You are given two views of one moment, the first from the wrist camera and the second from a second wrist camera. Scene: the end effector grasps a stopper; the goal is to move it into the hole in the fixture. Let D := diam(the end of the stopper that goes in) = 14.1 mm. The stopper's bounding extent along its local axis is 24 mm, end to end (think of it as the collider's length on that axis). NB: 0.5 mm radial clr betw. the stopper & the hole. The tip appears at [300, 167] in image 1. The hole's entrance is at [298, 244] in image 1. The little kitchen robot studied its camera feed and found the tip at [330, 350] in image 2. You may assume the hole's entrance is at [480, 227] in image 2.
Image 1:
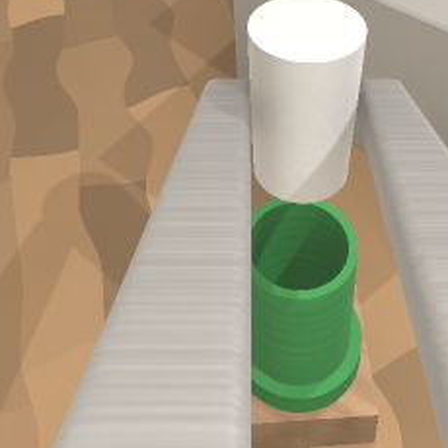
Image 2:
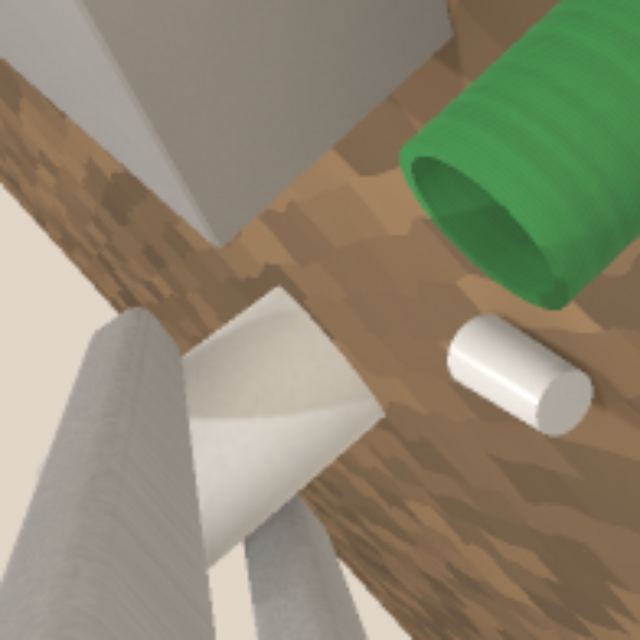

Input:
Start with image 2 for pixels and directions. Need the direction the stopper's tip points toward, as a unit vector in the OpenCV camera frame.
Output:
[0.78, -0.63, 0.01]
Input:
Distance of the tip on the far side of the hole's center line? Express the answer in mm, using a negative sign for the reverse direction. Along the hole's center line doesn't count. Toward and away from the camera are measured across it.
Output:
2
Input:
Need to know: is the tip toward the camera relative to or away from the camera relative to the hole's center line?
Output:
away
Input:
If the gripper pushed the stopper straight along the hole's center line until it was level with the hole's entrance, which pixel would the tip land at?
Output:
[467, 222]
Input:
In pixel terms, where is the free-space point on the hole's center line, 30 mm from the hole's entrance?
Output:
[204, 487]
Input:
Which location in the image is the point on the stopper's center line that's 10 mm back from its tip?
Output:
[232, 429]
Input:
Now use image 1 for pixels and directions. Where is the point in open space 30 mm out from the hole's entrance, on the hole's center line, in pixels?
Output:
[300, 104]
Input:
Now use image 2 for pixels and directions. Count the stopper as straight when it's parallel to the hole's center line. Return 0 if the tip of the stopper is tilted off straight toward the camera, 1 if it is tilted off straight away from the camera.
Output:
0
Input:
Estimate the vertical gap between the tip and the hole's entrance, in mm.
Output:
15 mm
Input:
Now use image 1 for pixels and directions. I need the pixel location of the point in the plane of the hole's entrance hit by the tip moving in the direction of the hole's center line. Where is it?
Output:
[299, 233]
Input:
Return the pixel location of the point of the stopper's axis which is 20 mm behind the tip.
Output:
[305, 52]
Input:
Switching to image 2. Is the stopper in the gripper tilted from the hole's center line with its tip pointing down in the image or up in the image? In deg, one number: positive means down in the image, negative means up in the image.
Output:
4
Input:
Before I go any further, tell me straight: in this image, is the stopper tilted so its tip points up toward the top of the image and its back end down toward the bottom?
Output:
No
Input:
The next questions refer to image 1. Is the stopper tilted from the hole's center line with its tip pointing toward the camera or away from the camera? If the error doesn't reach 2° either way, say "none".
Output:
toward
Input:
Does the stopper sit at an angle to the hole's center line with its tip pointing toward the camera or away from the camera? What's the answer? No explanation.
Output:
toward
